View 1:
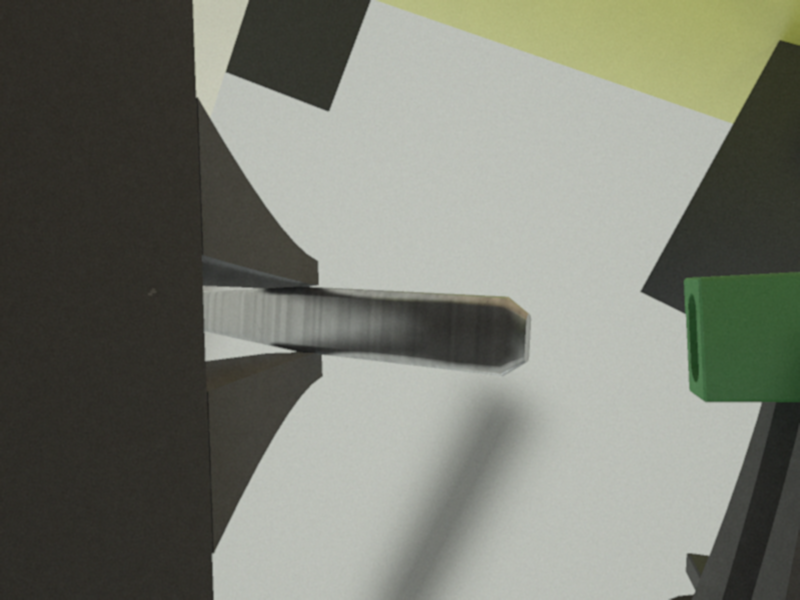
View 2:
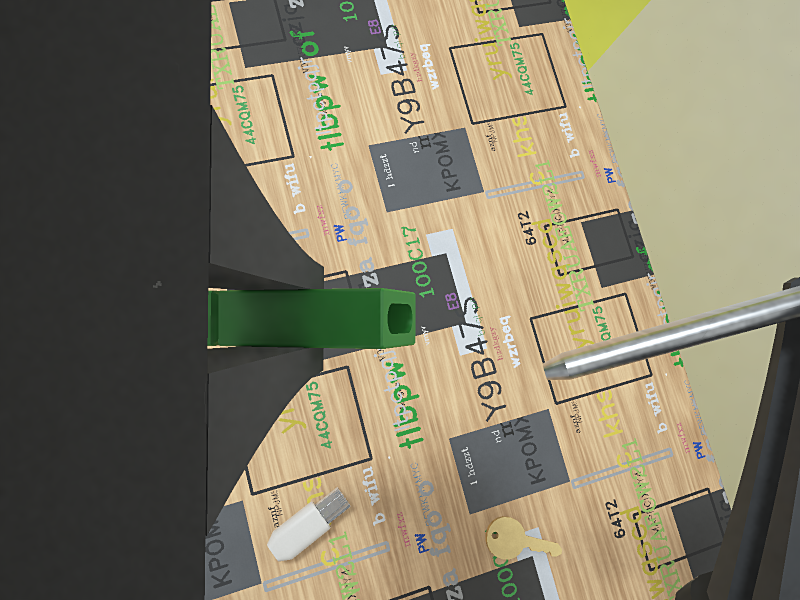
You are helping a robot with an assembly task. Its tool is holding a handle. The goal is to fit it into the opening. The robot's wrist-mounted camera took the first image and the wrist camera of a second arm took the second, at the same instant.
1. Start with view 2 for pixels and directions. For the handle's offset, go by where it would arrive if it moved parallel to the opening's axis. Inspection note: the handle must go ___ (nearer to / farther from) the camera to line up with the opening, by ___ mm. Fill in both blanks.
Nearer to, 2.1 mm
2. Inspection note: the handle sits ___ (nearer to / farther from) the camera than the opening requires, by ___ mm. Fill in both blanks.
Farther from, 2.1 mm
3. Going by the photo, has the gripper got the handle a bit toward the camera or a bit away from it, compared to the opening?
A bit away from the camera, 2.1 mm.
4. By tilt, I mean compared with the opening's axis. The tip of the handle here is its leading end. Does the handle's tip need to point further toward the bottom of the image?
No
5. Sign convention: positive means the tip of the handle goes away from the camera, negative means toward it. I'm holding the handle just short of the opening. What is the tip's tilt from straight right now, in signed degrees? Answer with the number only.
-5
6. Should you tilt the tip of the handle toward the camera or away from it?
away
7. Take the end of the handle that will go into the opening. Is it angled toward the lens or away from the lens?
Toward the lens
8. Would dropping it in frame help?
No
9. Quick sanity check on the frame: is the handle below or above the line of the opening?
Below
